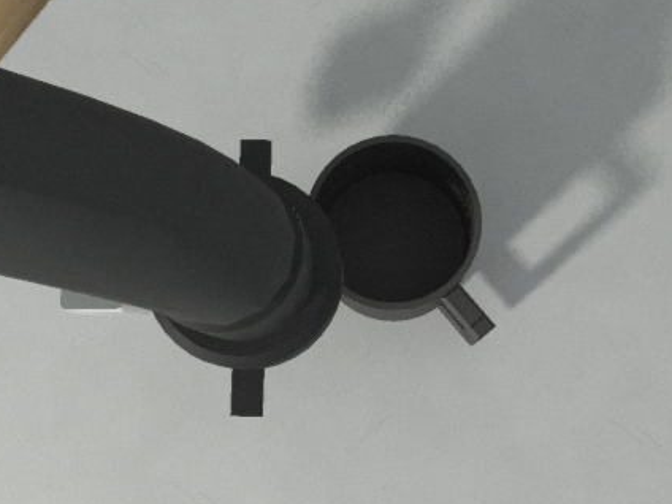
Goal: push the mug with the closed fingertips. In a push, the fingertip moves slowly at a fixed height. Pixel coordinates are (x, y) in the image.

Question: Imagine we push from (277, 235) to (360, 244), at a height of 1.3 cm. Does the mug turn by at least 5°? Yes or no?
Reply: No
